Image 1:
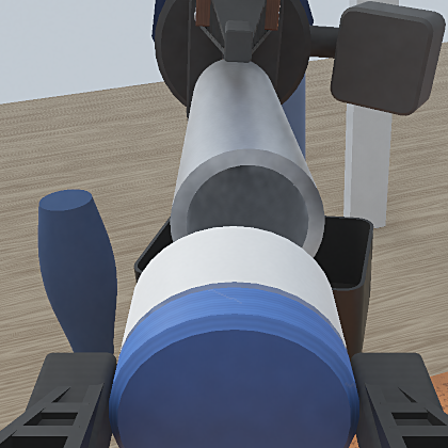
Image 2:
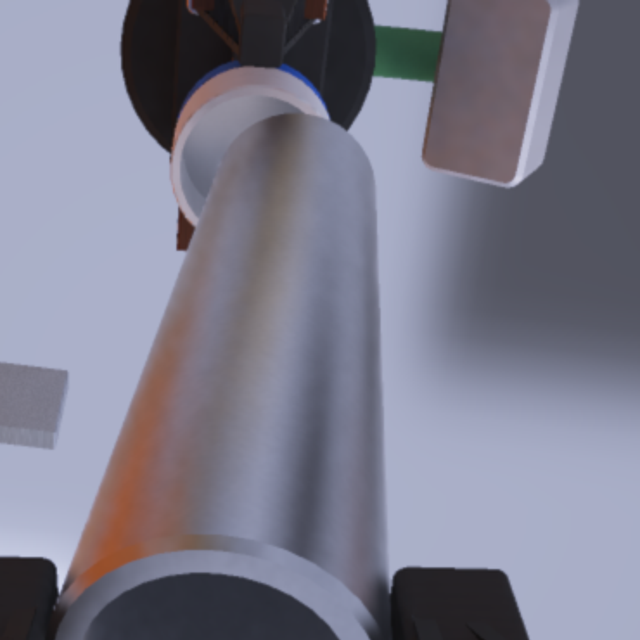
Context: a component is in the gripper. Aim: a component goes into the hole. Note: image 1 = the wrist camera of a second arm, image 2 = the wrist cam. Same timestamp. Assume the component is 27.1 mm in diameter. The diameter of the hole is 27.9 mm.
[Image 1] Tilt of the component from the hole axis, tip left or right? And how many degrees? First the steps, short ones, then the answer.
Tip at (247, 224)
50 mm back along its center line: (239, 151)
If it were straight, that would be at (242, 131)
The difference has a component of 3.5 px left
At about 4.15 px/mm, that's 3.5 / 4.15 = 0.8 mm
Its tail end leans asin(0.8 / 50) = 1° that way, so its tip points right
Final answer: Right, 1 degree

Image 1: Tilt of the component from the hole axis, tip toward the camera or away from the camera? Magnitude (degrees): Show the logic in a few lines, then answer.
Tip at (247, 224)
50 mm back along its center line: (239, 151)
If it were straight, that would be at (242, 131)
The difference has a component of 19.3 px away from the camera
At about 3.96 px/mm, that's 19.3 / 3.96 = 4.9 mm
Its tail end leans asin(4.9 / 50) = 6° that way, so its tip points toward the camera
Final answer: Toward, 6 degrees

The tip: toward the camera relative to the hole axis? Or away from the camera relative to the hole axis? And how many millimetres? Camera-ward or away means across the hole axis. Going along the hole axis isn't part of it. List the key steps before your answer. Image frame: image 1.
Image 1: tip at (247, 224), hole at (232, 315)
Image 2: tip at (294, 193), hole at (254, 171)
Let g be the gap along the axis, d the offset away from image 1's camera, and s the offset to the right in image 1
s ≈ 2.9 mm
In image 1 it looks 16.0 mm out along the axis: 0.56 g - 0.83 d + 0.02 s = 16.0
In image 2 it looks 6.5 mm across the axis (right is positive): -0.98 d + 0.18 s = 6.5
Solving: g = 19.4 mm, d = -6.1 mm
Final answer: Toward, 6.1 mm
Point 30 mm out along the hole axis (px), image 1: (232, 228)
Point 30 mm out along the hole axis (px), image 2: (257, 227)
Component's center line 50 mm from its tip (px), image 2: (274, 318)
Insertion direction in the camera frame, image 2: [0.02, -0.49, 0.87]
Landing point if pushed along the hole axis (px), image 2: (289, 160)
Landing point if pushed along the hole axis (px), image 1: (250, 281)
